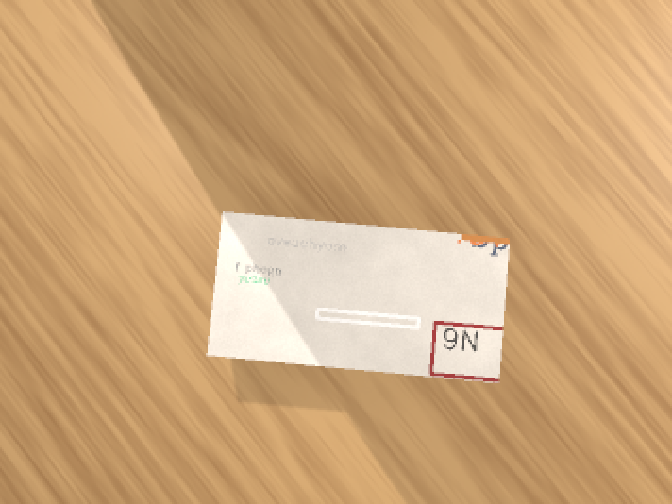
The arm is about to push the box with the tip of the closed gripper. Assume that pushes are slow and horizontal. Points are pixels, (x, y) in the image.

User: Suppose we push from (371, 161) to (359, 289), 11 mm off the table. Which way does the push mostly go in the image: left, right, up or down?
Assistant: down

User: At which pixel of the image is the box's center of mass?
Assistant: (359, 294)

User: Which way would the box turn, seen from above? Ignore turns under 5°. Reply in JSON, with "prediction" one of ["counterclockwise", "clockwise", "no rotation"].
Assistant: {"prediction": "no rotation"}
